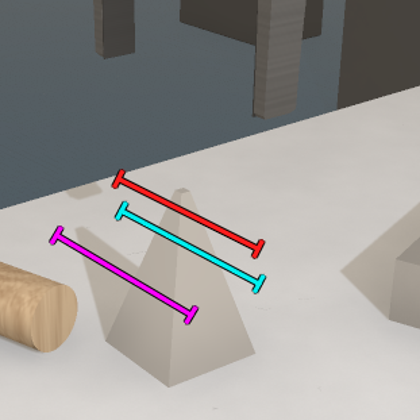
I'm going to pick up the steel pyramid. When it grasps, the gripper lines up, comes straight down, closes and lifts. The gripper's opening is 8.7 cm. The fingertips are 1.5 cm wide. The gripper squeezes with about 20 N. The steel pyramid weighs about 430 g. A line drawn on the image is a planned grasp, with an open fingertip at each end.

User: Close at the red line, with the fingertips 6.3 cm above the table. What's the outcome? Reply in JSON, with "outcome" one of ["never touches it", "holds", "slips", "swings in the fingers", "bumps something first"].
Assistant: {"outcome": "holds"}
